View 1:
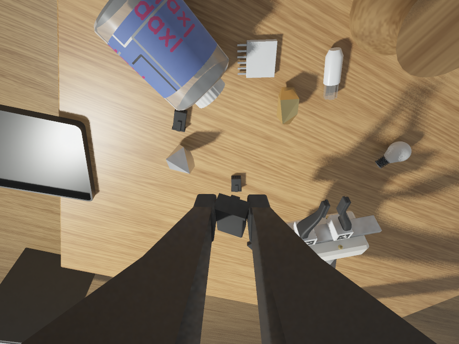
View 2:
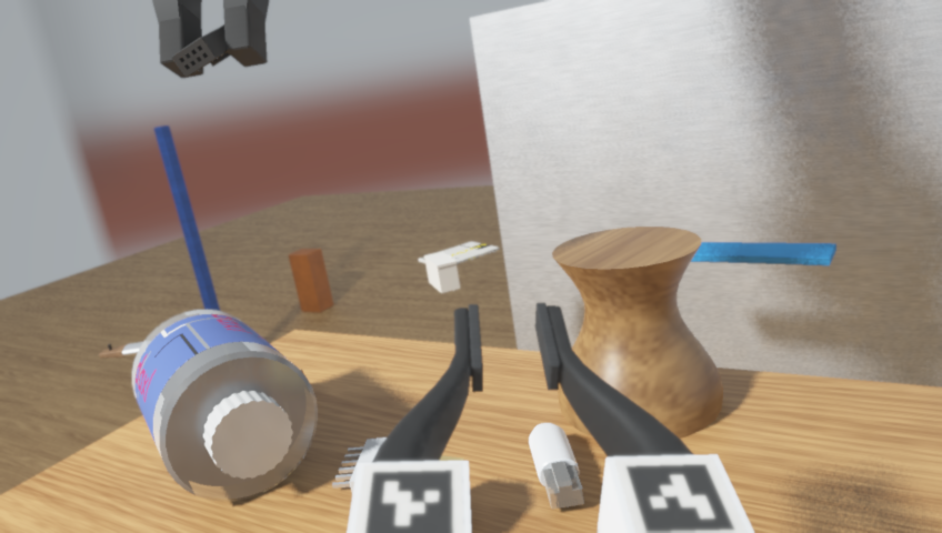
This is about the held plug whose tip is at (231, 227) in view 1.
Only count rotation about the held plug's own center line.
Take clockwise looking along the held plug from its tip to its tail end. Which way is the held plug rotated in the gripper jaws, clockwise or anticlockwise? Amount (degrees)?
anticlockwise, 19°
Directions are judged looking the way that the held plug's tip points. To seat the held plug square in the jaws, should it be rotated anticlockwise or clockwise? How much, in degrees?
anticlockwise, 19°
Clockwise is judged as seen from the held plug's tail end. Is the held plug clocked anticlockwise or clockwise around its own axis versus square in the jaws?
clockwise
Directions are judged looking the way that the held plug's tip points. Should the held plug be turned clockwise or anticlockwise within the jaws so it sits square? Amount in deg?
anticlockwise, 19°
